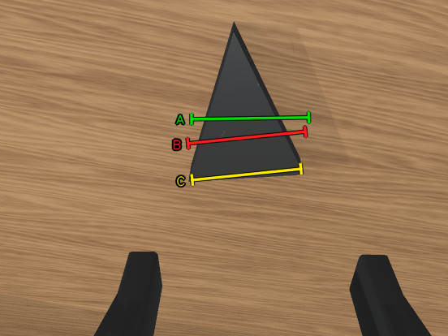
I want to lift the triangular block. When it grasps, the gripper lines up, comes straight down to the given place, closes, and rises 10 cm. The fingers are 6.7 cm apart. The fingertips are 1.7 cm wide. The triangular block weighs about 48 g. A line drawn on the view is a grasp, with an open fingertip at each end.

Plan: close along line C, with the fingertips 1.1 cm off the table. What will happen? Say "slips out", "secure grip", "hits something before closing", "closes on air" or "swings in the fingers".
hits something before closing
